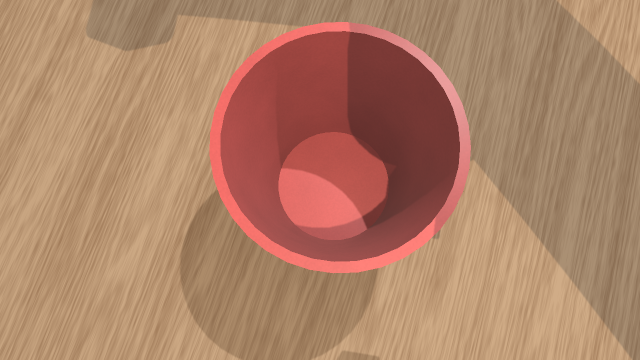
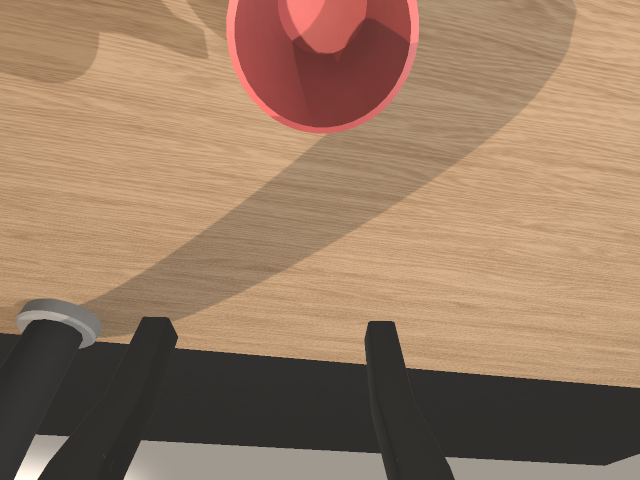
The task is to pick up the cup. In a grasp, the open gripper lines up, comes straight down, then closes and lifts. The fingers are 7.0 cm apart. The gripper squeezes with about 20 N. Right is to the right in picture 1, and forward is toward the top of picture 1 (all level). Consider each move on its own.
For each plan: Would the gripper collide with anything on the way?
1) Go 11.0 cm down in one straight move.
No.
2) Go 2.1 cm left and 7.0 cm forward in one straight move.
No.
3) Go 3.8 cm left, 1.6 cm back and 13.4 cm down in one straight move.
Yes.
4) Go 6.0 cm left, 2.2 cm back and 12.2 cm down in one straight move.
No.
